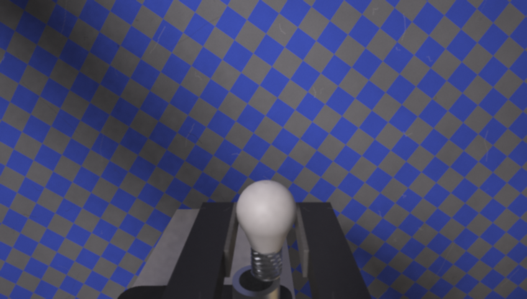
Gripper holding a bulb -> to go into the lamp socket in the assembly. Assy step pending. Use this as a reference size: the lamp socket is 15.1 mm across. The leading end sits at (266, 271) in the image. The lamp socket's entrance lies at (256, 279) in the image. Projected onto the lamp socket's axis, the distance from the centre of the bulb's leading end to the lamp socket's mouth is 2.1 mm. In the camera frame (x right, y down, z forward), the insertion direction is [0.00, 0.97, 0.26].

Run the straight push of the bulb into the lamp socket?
Not yet. Shift the bulb 4.5 mm left and 2.2 mm closer to the camera. Then slide it straight in.
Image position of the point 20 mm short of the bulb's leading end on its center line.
(266, 231)
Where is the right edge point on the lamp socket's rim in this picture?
(273, 279)
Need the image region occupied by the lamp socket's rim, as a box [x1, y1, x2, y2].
[238, 268, 273, 291]
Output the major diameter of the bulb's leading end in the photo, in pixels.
30
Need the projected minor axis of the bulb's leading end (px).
20
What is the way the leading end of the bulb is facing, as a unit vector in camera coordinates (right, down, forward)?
[0.00, 0.97, 0.26]
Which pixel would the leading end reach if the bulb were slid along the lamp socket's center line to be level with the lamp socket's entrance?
(266, 275)
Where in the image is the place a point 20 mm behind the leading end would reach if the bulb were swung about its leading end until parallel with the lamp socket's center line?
(266, 231)
